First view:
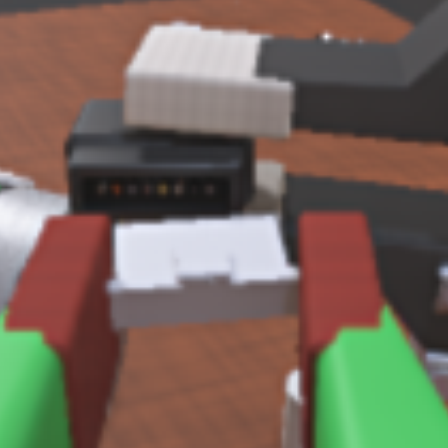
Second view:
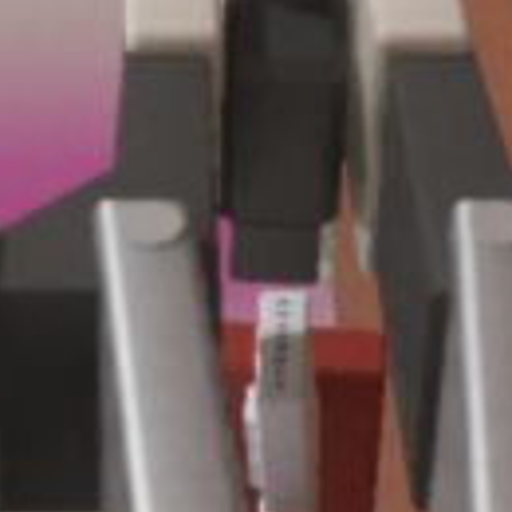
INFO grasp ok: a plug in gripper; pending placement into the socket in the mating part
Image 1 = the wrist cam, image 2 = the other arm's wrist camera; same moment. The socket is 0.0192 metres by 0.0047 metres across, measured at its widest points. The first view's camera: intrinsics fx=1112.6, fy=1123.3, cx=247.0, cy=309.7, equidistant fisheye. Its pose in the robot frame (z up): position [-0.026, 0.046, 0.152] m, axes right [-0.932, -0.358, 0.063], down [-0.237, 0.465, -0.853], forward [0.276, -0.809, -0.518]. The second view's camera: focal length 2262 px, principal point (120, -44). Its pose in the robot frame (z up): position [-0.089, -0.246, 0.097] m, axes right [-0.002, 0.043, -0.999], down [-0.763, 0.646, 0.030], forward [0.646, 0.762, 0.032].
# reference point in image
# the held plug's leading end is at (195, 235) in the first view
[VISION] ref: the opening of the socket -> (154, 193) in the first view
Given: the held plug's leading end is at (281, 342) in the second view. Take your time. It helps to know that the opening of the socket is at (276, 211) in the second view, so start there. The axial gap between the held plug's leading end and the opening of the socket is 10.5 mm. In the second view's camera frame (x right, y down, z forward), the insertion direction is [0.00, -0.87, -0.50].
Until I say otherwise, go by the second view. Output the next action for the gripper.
Tilt the plug's back end 6° to the left and 7° further from the camera, pivoting on its leading end. Move the plug 1.0 mm to the left and 5.9 mm further from the camera. Then guide it straight in.
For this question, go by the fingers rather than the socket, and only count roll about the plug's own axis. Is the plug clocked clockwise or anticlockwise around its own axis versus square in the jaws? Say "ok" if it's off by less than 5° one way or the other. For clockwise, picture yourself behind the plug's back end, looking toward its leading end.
ok
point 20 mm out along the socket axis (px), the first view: (138, 264)
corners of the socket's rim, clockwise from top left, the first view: (78, 177), (229, 175), (229, 210), (81, 212)
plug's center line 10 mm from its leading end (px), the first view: (202, 282)
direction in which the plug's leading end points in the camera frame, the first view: [-0.11, -0.57, 0.82]
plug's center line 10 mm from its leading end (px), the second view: (288, 433)
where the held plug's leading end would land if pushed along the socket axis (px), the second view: (286, 251)
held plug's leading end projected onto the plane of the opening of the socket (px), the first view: (200, 201)
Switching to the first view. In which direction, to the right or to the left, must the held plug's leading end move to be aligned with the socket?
left
